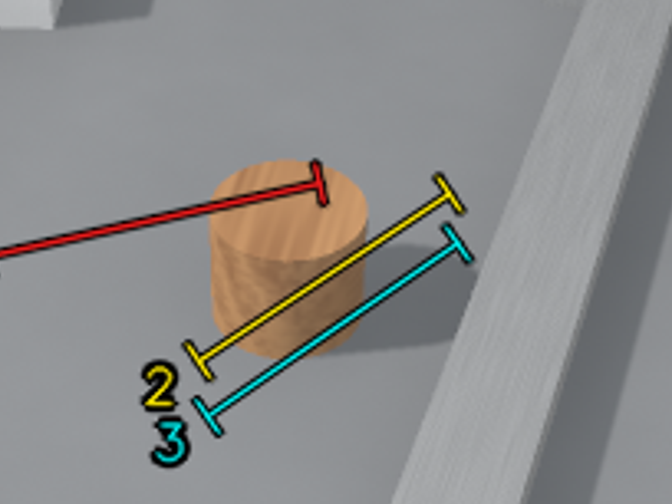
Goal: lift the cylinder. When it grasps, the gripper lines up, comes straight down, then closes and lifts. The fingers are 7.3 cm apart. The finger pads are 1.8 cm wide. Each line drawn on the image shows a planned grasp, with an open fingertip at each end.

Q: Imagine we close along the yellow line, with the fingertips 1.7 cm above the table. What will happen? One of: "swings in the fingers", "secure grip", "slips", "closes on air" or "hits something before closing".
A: secure grip
